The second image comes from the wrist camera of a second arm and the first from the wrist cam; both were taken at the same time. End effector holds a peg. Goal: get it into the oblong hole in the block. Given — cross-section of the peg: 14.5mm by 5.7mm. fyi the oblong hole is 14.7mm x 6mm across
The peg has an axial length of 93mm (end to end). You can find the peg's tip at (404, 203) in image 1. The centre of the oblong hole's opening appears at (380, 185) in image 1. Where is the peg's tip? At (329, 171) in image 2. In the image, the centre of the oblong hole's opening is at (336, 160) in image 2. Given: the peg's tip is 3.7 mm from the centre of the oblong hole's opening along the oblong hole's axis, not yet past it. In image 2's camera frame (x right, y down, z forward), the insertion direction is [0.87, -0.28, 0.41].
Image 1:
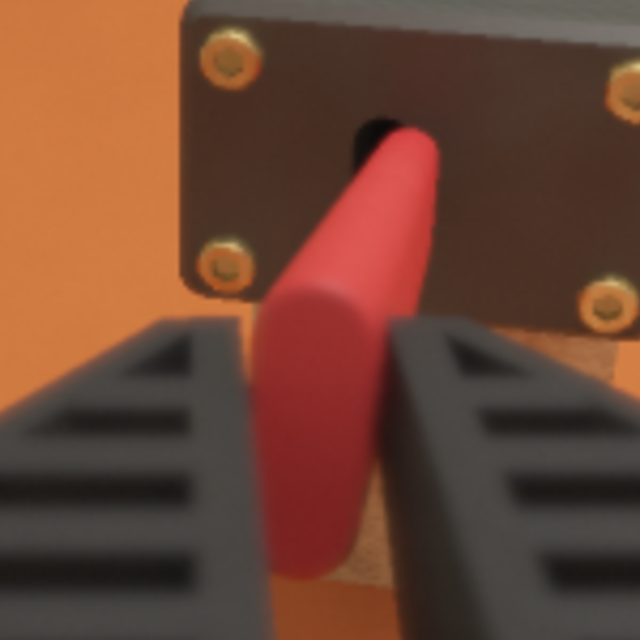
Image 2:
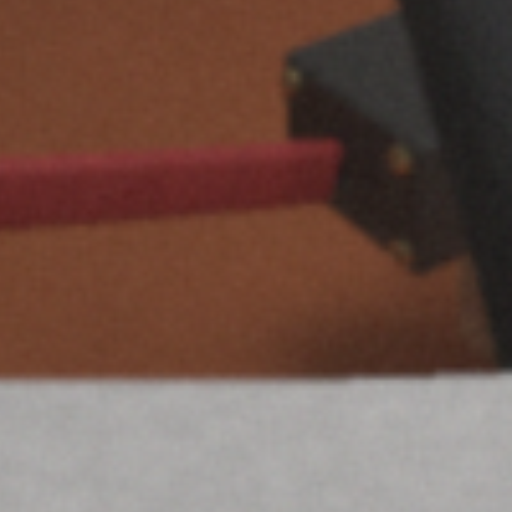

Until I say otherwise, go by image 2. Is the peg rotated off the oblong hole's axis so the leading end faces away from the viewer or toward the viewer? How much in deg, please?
Away, 14 deg
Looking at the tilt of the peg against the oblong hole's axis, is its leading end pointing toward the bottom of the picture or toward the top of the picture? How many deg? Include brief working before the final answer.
Leading end at (329, 171)
50 mm back along its center line: (123, 186)
If it were straight, that would be at (117, 260)
The difference has a component of 64.7 px toward the top of the picture
At about 5.2 px/mm, that's 64.7 / 5.2 = 12.4 mm
Its tail end leans asin(12.4 / 50) = 14° that way, so its leading end points toward the bottom of the picture
=> Down, 14 deg
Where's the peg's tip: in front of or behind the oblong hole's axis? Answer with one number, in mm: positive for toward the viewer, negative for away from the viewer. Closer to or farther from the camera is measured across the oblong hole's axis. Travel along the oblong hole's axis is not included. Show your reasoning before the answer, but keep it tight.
Image 2: leading end at (329, 171), oblong hole at (336, 160)
Image 1: leading end at (404, 203), oblong hole at (380, 185)
Let g be the gap along the axis, d the offset away from image 2's camera, and s the offset downward in image 2
s ≈ 1.6 mm
In image 2 it looks 2.3 mm out along the axis: 0.89 g + 0.46 d = 2.3
In image 1 it looks 2.6 mm across the axis (right is positive): -0.66 d + 0.75 s = 2.6
Solving: g = 3.7 mm, d = -2.1 mm
=> 2.1
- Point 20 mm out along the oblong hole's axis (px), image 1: (356, 282)
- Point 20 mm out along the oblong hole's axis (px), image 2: (256, 194)
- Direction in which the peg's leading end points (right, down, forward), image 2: [0.84, 0.03, 0.55]
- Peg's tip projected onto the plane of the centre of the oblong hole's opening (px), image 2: (343, 165)
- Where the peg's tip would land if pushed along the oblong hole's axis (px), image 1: (407, 187)
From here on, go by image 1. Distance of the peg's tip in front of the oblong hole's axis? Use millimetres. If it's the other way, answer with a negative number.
0.5
